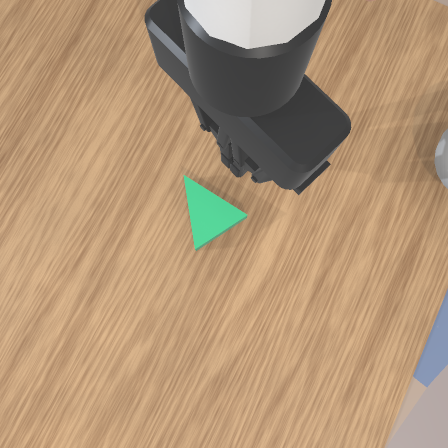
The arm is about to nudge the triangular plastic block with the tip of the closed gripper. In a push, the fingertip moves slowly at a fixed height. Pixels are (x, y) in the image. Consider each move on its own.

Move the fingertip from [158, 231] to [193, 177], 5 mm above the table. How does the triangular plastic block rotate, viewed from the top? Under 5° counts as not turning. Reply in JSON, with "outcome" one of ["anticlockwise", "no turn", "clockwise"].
{"outcome": "clockwise"}

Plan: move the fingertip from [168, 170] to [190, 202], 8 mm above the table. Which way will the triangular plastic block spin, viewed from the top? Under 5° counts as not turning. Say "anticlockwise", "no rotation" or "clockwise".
clockwise

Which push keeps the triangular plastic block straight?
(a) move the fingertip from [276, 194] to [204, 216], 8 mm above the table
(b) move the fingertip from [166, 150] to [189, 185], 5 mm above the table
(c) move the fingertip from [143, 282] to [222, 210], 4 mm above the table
(b)
